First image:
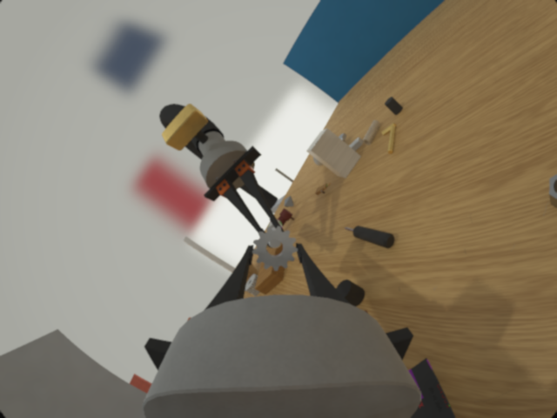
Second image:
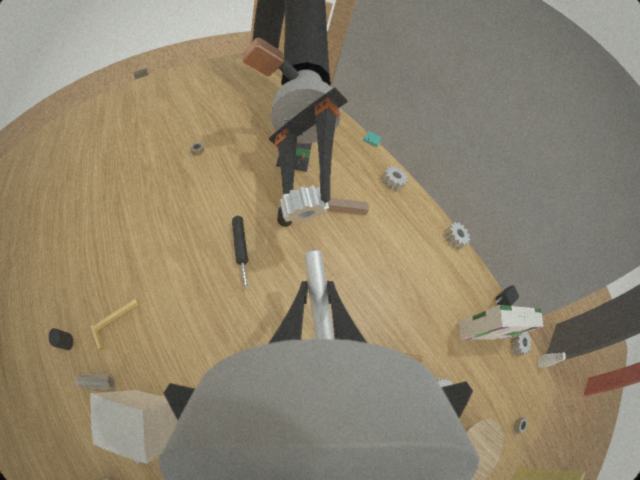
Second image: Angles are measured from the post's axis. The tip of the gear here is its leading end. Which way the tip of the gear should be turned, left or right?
It should be turned to the left.

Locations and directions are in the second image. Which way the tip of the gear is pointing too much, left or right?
It points too much to the right.

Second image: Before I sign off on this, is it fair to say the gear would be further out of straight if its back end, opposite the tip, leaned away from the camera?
No

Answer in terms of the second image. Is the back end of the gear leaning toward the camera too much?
Yes
